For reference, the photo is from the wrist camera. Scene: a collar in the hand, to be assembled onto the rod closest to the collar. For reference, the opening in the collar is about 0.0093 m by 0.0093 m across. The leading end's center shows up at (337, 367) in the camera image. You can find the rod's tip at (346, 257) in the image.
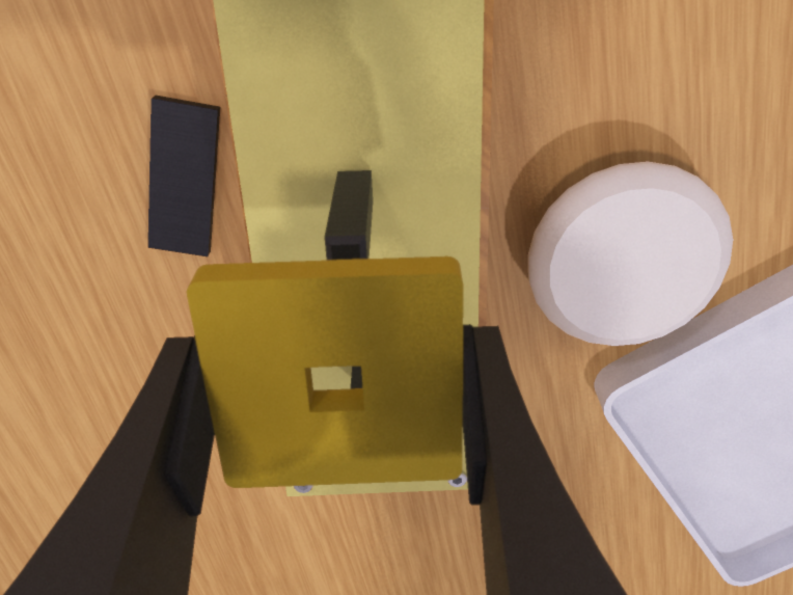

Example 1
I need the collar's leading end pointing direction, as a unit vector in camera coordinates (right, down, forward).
[-0.03, -0.47, 0.88]
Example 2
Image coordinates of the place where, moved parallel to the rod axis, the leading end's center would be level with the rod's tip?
(344, 312)
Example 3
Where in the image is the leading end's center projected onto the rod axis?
(339, 307)
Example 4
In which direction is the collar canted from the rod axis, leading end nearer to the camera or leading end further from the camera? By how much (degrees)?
0 degrees
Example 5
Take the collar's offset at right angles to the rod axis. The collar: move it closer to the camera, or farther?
Closer
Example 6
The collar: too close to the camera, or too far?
Too far
